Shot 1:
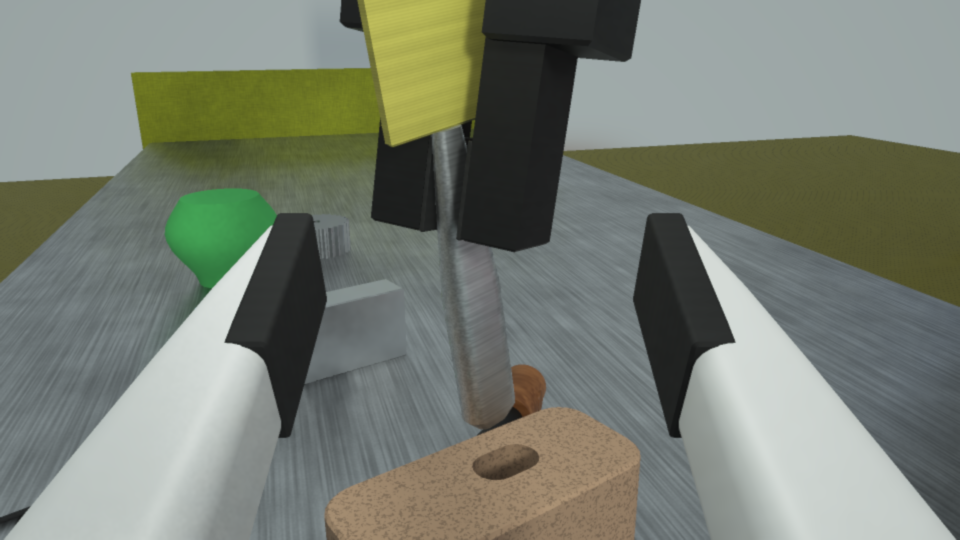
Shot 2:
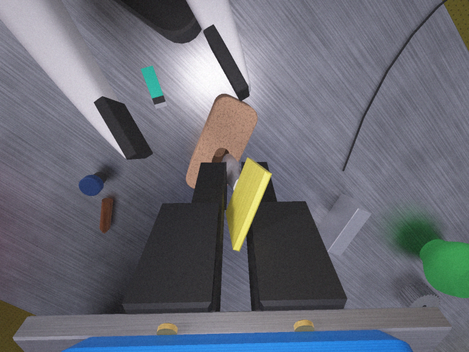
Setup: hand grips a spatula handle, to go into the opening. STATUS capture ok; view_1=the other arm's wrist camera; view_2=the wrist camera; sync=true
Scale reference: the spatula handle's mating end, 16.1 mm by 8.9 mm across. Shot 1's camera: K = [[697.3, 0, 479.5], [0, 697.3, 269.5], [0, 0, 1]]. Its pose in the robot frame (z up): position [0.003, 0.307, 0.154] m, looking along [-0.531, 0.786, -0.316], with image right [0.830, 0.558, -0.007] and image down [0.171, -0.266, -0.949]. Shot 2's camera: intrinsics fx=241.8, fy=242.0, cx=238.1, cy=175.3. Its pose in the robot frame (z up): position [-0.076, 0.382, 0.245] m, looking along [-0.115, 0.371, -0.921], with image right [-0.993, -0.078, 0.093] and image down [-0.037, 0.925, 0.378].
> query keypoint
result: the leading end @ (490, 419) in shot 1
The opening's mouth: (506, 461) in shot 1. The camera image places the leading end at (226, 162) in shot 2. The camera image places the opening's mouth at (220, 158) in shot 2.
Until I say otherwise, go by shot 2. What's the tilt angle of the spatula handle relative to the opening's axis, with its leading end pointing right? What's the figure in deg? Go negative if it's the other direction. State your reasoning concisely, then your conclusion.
Leading end at (226, 162)
50 mm back along its center line: (232, 173)
If it were straight, that would be at (230, 188)
The difference has a component of 3.6 px right
At about 1.57 px/mm, that's 3.6 / 1.57 = 2.3 mm
Its rear end leans asin(2.3 / 50) = 3° that way, so its leading end points left
Answer: -3
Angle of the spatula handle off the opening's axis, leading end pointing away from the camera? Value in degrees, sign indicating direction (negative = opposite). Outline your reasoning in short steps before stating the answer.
Leading end at (226, 162)
50 mm back along its center line: (232, 173)
If it were straight, that would be at (230, 188)
The difference has a component of 13.3 px closer to the camera
At about 1.44 px/mm, that's 13.3 / 1.44 = 9.2 mm
Its rear end leans asin(9.2 / 50) = 11° that way, so its leading end points farther from the camera
Answer: 11
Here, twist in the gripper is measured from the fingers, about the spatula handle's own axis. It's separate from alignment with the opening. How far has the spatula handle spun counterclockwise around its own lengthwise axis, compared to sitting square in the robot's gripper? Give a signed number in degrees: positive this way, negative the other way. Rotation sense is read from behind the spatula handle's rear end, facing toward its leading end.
-22
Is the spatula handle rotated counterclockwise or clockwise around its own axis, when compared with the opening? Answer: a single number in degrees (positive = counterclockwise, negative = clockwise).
2
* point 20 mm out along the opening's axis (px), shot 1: (506, 396)
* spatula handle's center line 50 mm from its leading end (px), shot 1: (465, 255)
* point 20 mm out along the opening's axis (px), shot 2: (221, 166)
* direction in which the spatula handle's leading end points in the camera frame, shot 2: [-0.12, -0.20, 0.97]
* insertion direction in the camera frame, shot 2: [-0.09, -0.38, 0.92]
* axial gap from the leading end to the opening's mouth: 11.9 mm
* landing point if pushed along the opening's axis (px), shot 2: (225, 158)
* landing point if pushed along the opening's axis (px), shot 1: (490, 456)
